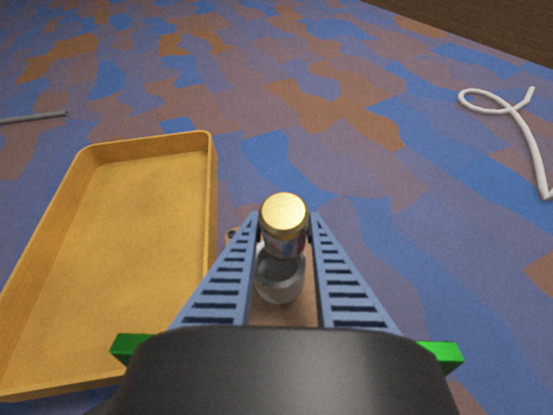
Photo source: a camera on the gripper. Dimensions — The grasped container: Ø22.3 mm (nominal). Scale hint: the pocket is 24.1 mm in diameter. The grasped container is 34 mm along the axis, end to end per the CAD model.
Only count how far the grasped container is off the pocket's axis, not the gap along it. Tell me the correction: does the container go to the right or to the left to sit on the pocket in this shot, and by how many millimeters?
To the left, 4.9 millimeters
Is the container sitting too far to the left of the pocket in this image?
No
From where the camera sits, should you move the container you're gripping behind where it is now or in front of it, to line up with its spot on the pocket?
In front
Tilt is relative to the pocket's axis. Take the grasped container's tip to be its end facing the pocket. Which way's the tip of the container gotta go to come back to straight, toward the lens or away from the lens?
Toward
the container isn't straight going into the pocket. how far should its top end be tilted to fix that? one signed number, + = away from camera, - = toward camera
+6°
